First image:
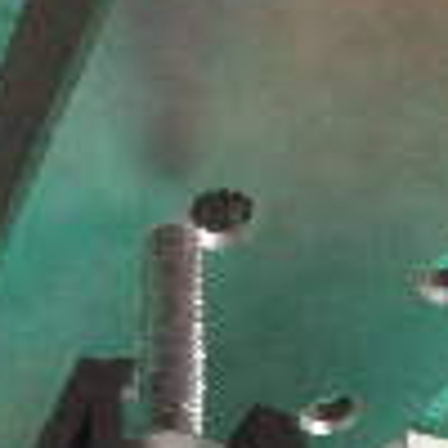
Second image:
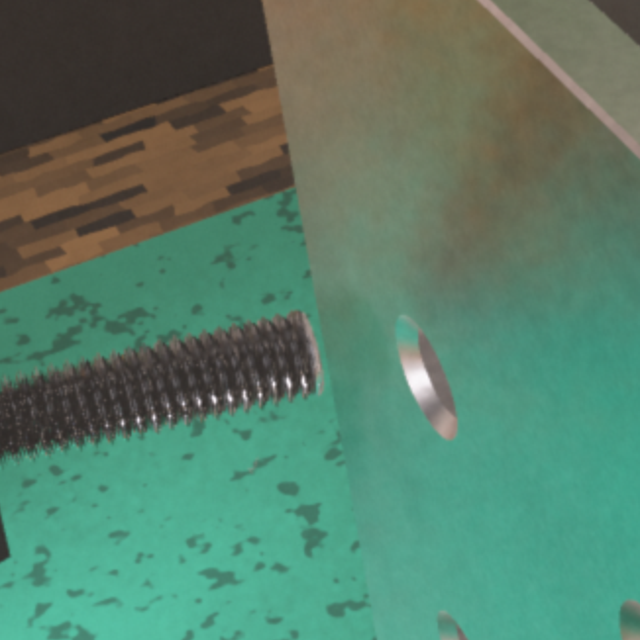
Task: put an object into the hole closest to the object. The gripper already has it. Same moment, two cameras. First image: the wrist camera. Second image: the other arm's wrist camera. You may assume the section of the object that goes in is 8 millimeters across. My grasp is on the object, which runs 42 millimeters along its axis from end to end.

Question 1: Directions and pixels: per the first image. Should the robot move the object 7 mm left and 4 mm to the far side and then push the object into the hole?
Not yet. That move goes the wrong way. Tilt the object's rear end 4° right and 7° to the far side, pivoting on its leading end. Move the object 7 mm right and 4 mm to the far side. Then push it straight in.
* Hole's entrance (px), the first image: (221, 219)
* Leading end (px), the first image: (173, 244)
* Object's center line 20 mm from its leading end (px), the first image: (170, 359)
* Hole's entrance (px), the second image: (426, 377)
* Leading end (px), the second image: (310, 352)
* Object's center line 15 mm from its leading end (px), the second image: (137, 391)
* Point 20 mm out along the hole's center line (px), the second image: (207, 464)
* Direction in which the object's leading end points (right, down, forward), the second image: [0.90, -0.24, 0.35]
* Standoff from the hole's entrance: 7 mm
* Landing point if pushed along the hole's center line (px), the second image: (385, 323)
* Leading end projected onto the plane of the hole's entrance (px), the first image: (169, 204)
